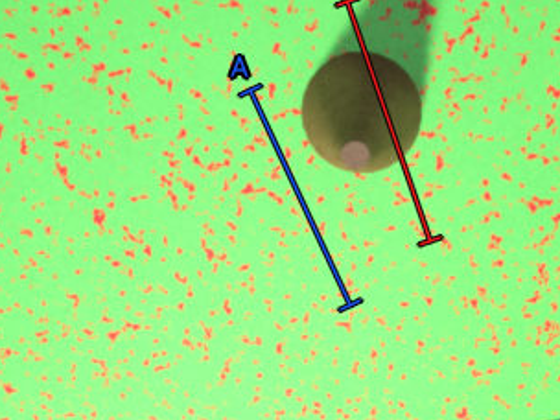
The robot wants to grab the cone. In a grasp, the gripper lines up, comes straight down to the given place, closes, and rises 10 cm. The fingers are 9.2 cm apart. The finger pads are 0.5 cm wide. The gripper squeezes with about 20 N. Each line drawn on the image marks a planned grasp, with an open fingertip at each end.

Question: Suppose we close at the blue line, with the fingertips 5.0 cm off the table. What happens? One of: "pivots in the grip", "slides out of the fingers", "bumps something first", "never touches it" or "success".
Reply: never touches it
